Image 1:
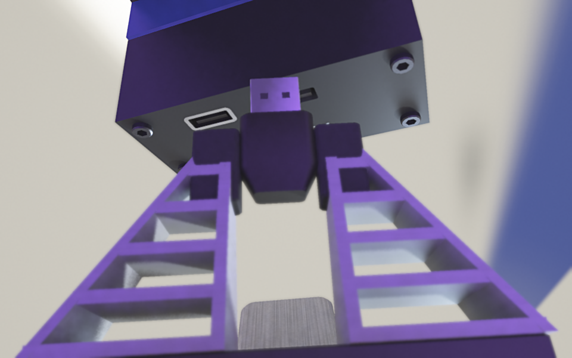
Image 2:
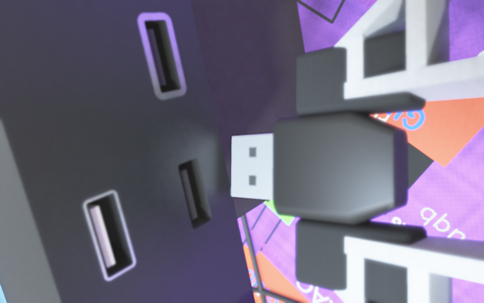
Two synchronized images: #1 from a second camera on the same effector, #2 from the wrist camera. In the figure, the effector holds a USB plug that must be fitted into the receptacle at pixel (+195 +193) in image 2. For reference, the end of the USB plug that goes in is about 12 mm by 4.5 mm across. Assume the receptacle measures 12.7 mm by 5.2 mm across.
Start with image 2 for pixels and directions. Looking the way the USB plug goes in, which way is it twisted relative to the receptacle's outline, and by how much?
Clockwise, 18°
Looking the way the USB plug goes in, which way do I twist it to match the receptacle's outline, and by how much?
Counterclockwise, 18°
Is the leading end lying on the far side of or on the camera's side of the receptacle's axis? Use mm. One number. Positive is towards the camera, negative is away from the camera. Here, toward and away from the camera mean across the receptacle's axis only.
-9
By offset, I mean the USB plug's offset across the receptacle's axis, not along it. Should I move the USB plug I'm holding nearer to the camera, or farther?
I should move it nearer.
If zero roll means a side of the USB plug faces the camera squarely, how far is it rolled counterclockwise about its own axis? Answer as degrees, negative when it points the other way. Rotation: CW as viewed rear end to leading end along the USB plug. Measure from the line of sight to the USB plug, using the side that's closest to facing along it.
0
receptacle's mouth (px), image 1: (294, 98)
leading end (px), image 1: (274, 83)
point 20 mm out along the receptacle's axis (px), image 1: (298, 161)
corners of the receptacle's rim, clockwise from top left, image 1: (269, 98), (313, 86), (318, 98), (275, 108)
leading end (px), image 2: (238, 166)
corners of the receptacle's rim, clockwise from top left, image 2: (177, 165), (198, 157), (212, 219), (193, 230)
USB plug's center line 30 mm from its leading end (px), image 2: (387, 167)
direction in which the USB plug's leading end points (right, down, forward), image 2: [-0.75, 0.02, 0.67]
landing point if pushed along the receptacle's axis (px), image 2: (230, 166)
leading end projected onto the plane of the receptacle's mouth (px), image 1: (274, 76)
